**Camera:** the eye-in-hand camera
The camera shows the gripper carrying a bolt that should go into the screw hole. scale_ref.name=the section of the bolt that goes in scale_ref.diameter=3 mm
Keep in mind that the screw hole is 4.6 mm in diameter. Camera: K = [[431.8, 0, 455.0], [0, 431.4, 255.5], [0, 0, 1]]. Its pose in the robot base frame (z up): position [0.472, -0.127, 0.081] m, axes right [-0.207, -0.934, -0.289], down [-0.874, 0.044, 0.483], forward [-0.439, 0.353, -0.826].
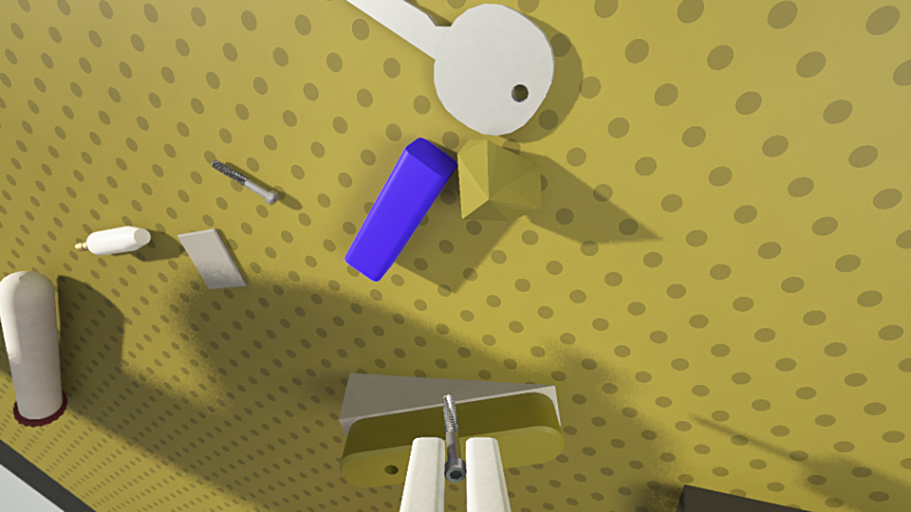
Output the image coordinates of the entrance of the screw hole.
[391, 469]
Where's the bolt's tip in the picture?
[448, 399]
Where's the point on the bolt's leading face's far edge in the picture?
[448, 404]
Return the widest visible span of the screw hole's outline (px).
14 px
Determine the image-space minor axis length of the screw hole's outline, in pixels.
9 px
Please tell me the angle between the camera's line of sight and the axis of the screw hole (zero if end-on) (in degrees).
53°
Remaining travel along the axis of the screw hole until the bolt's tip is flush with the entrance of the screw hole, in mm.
14.8 mm
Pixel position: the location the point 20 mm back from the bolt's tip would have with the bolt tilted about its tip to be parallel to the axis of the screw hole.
[447, 471]
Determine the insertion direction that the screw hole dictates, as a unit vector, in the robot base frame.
[0.00, 0.30, -0.96]
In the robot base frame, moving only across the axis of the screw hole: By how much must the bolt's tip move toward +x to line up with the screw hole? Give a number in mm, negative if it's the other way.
-40.9
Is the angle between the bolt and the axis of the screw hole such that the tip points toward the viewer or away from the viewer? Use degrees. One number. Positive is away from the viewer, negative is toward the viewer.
+6
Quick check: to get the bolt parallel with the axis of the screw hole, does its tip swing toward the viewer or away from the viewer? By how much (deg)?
toward, 6°
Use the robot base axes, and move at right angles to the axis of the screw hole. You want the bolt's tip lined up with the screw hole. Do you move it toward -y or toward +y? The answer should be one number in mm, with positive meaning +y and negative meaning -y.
+27.1
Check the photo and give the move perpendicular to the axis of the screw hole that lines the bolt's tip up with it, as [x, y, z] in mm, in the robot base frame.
[-40.9, 27.1, 8.4]
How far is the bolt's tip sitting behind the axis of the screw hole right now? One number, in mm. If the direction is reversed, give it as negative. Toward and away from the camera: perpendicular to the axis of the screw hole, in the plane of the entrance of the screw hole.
-47.7
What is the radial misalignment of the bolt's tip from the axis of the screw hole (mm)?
49.7 mm
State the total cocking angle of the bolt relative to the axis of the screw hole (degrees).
7°
